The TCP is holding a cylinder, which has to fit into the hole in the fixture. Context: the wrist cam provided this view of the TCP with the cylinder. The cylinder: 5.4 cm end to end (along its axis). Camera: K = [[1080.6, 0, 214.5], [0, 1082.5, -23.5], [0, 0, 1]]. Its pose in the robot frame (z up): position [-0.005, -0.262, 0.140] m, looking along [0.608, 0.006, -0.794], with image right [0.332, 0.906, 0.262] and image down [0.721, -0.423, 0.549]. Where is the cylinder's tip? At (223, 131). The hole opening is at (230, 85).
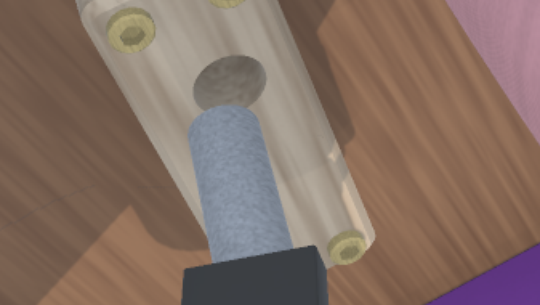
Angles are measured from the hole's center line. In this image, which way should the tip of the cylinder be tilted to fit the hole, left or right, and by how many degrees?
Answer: Left, 6.4 degrees
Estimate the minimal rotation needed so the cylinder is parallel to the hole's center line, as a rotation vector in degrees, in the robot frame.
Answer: [-6, -1, 0]
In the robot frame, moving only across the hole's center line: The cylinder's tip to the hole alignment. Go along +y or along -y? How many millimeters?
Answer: +y, 3.3 mm
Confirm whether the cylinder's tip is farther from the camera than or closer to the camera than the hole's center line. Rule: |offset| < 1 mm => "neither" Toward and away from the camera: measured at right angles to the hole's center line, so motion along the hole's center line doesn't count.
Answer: neither
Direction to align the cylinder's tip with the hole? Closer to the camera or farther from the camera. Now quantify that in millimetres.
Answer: closer, 0.1 mm
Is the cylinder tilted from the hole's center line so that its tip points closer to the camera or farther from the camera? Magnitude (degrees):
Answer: closer, 1.0°
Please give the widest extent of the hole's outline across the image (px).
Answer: 76 px
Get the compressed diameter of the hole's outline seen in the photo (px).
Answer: 56 px
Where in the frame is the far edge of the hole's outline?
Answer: (240, 111)
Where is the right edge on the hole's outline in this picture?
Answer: (265, 70)
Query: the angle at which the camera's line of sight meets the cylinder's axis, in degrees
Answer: 46.5°
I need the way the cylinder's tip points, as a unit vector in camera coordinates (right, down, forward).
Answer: [-0.16, -0.60, 0.78]
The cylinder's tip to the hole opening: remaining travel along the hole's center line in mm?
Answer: 7.9 mm
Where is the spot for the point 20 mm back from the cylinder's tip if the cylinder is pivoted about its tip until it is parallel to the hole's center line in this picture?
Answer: (267, 239)
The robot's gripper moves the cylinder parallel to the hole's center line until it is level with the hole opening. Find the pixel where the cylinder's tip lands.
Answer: (209, 95)
